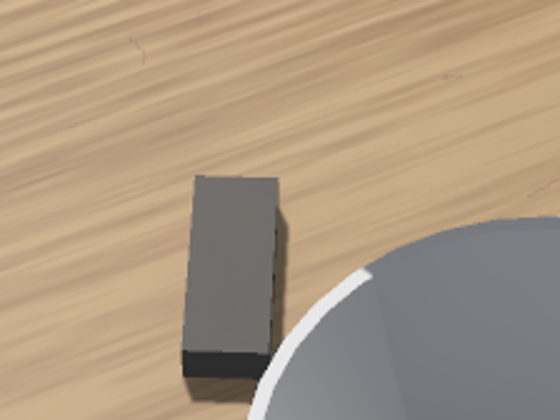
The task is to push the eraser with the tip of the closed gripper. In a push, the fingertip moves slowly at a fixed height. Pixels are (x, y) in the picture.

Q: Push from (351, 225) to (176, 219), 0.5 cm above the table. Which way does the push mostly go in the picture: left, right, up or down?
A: left

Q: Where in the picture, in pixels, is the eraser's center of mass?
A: (231, 275)

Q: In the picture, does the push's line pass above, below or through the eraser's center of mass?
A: Above it

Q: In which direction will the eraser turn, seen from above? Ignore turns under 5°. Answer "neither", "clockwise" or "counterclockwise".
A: counterclockwise
